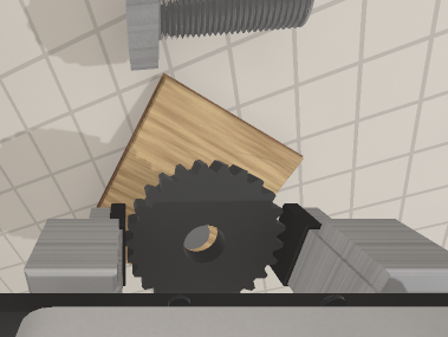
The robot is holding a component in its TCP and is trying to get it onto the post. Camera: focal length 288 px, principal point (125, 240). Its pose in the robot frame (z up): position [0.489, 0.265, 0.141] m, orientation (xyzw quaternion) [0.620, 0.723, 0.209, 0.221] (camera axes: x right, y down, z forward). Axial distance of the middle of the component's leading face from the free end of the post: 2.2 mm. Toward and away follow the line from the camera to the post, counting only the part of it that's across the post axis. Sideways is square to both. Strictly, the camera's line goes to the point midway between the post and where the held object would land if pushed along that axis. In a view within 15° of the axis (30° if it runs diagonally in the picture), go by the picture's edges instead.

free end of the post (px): (192, 234)
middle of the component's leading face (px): (198, 234)
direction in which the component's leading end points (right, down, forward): [0.00, -0.41, 0.91]
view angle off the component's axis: 27°
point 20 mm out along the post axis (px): (204, 261)
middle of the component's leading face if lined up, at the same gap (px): (194, 237)
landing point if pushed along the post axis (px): (196, 231)
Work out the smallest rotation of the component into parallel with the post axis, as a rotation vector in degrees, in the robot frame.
[-1, 4, 0]
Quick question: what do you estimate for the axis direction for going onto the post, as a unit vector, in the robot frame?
[0.13, -0.04, -0.99]
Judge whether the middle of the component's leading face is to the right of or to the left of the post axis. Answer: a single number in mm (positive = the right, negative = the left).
2.0
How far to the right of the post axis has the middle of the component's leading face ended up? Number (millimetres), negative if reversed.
2.0
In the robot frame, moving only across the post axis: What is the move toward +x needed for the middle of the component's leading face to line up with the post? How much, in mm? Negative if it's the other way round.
1.6
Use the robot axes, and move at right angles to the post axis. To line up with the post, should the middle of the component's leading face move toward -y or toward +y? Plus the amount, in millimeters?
-y, 1.2 mm
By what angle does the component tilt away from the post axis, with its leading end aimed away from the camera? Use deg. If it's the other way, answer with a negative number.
4
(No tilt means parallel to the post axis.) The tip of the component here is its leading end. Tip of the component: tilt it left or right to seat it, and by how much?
Right by 2°
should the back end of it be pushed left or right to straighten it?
left
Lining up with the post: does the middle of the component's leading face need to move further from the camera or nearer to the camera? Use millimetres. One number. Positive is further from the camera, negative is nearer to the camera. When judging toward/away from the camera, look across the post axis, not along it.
0.6
